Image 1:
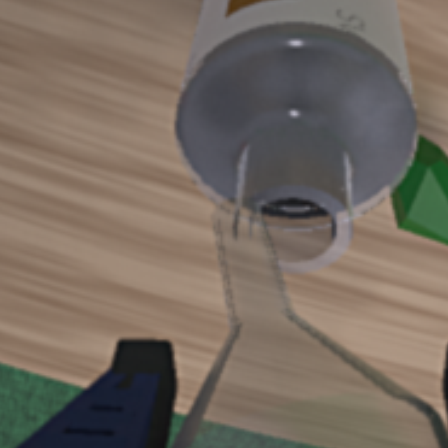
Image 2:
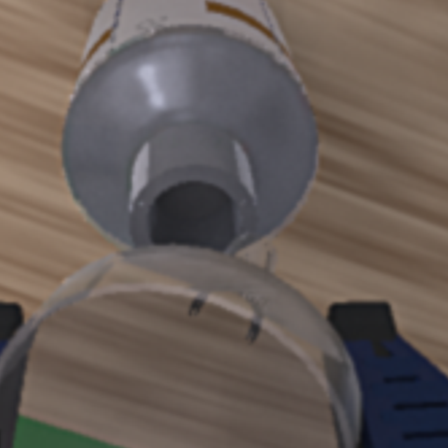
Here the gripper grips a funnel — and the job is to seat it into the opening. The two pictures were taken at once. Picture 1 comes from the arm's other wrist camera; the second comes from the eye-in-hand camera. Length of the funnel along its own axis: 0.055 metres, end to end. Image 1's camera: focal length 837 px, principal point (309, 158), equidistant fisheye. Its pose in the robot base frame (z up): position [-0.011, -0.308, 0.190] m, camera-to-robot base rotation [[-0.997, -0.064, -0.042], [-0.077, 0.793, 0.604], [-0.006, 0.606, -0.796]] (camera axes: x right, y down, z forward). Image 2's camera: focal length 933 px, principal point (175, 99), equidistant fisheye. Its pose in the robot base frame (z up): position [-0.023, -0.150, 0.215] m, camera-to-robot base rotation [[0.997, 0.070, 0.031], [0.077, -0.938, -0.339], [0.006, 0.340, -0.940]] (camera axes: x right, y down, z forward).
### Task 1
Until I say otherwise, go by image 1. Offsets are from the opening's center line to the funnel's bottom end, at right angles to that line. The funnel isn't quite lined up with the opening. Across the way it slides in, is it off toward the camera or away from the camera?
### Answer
toward

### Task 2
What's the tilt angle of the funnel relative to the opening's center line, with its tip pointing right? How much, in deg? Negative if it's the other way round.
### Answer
-15

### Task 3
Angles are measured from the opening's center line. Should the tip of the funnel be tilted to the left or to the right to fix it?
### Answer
The tip should be tilted to the right.

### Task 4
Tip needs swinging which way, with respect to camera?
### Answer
Away from the camera.

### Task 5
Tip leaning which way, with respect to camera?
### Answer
Toward the camera.

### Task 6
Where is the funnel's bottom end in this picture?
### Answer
(235, 214)

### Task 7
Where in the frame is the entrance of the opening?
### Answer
(292, 231)

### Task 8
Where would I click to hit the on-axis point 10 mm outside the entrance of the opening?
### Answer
(291, 274)

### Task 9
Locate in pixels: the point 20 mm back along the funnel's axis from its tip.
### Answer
(260, 314)

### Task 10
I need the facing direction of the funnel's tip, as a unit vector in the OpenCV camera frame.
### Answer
[-0.24, -0.68, 0.69]

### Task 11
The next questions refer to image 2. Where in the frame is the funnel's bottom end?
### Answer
(252, 257)

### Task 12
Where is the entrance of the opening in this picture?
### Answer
(193, 223)

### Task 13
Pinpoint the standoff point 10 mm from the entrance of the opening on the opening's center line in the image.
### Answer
(195, 255)

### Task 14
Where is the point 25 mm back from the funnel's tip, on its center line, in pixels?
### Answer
(221, 327)

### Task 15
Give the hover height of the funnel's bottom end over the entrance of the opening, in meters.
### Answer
0.002

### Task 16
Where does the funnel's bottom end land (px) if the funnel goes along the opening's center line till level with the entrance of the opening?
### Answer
(251, 252)

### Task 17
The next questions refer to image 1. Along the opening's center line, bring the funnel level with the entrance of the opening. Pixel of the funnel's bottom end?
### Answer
(236, 207)
